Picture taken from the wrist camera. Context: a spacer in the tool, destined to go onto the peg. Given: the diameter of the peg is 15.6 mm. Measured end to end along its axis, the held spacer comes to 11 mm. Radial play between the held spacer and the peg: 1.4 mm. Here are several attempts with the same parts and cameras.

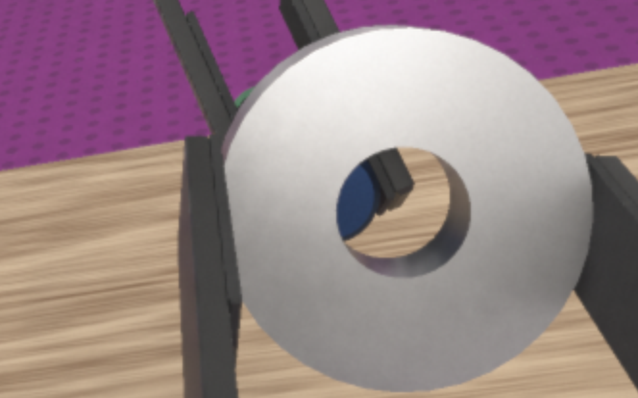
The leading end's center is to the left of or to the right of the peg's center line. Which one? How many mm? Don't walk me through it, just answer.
6.8 mm right
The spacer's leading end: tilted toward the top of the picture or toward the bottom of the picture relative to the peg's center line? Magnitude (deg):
0 degrees
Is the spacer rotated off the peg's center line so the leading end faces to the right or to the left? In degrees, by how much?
1 degree right
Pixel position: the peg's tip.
(331, 196)
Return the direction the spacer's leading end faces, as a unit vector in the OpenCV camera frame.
[0.07, -0.08, 0.99]
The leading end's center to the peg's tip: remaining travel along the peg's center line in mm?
Unclear from nearly end-on: probably 5 to 23 mm. A look from the side would settle it.

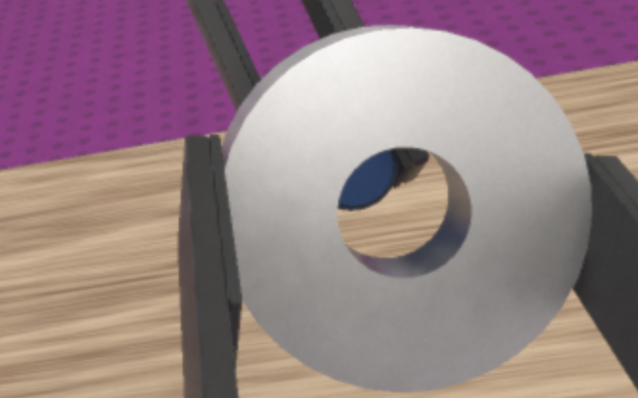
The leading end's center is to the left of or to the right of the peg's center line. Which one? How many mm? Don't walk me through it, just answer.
0.3 mm right
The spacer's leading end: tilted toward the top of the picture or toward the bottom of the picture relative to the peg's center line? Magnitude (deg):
0 degrees
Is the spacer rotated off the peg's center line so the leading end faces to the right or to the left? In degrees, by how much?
0 degrees
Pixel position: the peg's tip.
(353, 166)
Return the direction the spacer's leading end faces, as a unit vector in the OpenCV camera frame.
[0.04, -0.08, 1.00]
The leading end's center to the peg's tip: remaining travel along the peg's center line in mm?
Unclear from nearly end-on: probably 19 to 39 mm. A look from the side would settle it.

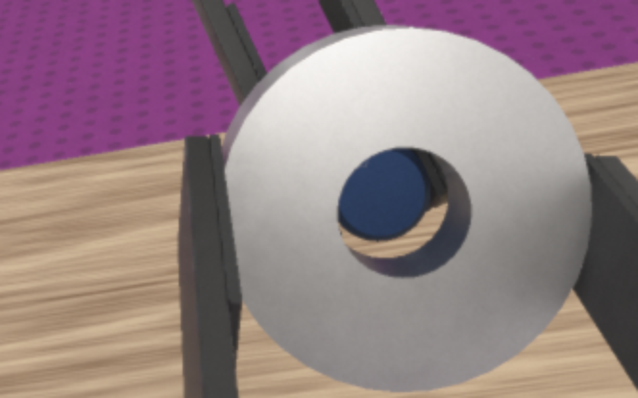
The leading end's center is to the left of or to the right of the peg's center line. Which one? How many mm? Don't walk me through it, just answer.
0.0 mm
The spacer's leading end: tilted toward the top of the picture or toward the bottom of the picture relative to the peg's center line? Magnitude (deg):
0 degrees
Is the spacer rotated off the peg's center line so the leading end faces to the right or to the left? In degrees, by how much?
0 degrees
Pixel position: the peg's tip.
(380, 192)
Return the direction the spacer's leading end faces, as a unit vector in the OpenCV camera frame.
[0.04, -0.08, 1.00]
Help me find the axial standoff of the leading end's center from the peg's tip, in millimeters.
3.1

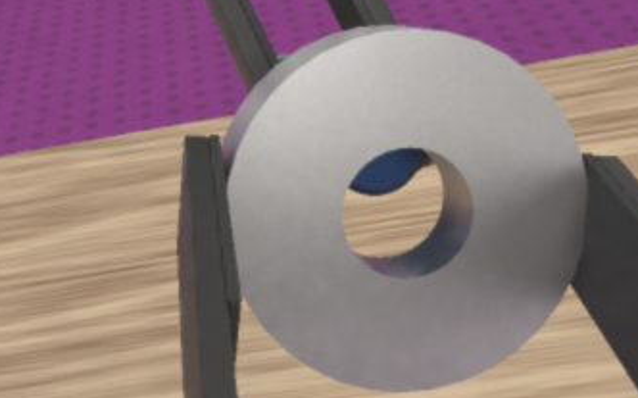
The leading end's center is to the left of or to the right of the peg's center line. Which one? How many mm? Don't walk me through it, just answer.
2.3 mm left
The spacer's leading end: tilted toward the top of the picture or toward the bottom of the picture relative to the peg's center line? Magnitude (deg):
0 degrees
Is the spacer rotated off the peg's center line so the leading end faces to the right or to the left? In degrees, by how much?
4 degrees left
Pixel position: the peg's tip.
(376, 149)
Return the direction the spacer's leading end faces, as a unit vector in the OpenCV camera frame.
[-0.05, -0.09, 0.99]
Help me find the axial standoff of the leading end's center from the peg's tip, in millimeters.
13.0

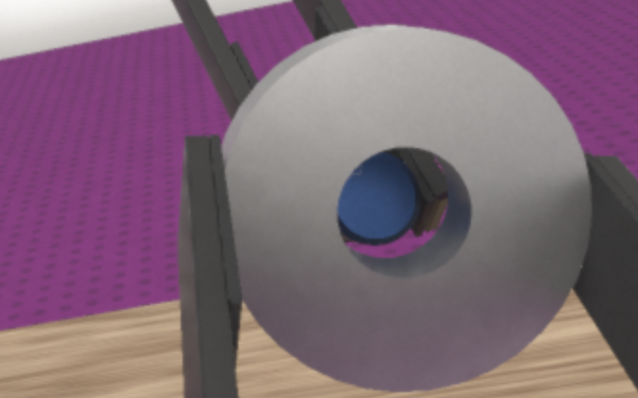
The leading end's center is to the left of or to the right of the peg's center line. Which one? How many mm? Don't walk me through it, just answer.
2.4 mm left
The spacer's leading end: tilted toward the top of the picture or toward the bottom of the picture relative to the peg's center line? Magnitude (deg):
11 degrees up
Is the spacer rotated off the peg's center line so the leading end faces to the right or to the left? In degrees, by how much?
0 degrees
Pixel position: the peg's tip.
(374, 198)
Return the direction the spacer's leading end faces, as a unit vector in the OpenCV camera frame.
[0.04, -0.08, 1.00]
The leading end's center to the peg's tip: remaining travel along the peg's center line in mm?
Unclear from nearly end-on: probably 15 to 35 mm. A look from the side would settle it.

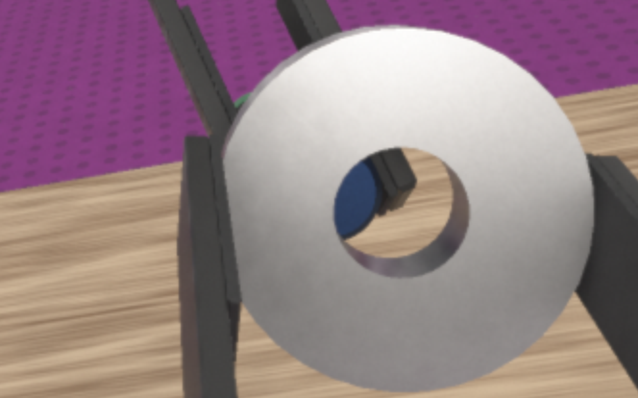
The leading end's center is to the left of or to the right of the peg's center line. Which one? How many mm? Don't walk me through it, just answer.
8.0 mm right
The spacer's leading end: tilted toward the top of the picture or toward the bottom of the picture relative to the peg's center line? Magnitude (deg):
2 degrees up
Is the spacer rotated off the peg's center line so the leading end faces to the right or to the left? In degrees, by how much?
5 degrees right
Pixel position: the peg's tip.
(331, 193)
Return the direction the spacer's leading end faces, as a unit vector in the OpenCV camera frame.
[0.12, -0.08, 0.99]
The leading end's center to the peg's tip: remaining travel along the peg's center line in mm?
Unclear from nearly end-on: probably 0 to 17 mm. A look from the side would settle it.

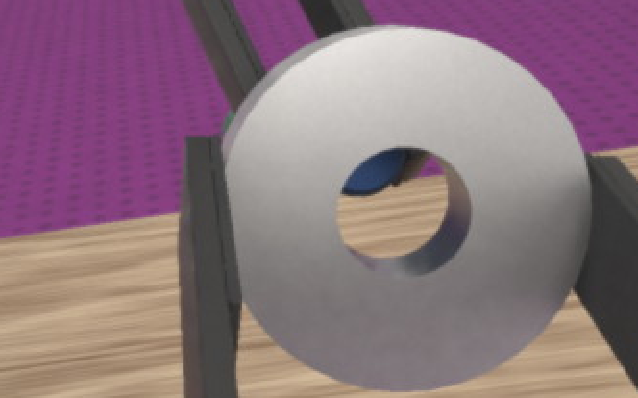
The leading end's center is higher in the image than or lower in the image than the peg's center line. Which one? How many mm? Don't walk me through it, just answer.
6.3 mm lower
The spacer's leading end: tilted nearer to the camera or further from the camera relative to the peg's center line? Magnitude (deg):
2 degrees further
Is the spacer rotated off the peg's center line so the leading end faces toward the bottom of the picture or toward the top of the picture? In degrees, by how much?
7 degrees up
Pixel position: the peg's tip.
(360, 149)
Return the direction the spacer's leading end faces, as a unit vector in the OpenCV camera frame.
[0.04, -0.08, 1.00]
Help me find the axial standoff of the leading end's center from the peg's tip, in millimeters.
12.8

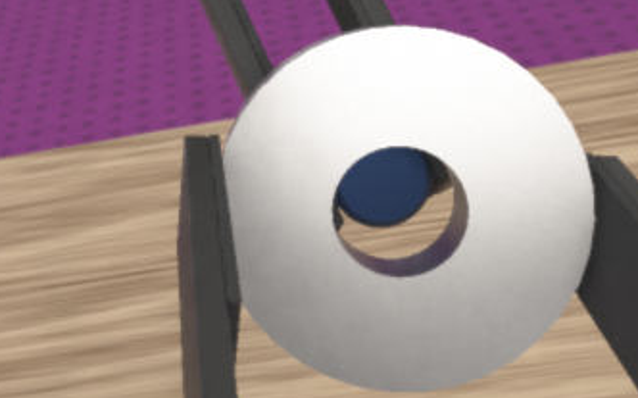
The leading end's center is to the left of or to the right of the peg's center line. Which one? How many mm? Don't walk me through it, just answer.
0.3 mm right
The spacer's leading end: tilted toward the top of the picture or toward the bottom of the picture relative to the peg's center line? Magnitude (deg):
2 degrees down
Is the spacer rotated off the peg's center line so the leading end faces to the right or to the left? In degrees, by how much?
6 degrees right
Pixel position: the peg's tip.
(382, 179)
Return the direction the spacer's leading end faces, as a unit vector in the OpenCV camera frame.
[0.14, -0.06, 0.99]
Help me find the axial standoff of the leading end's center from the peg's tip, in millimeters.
3.3
